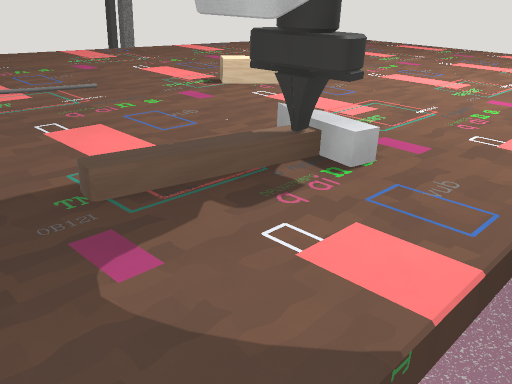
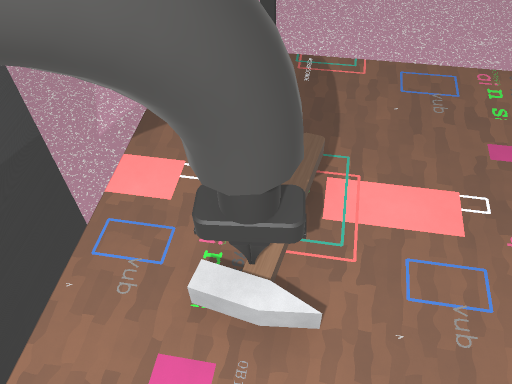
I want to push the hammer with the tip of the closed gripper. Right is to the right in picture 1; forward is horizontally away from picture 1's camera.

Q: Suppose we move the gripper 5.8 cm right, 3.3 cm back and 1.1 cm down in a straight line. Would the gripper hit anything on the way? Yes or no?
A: Yes
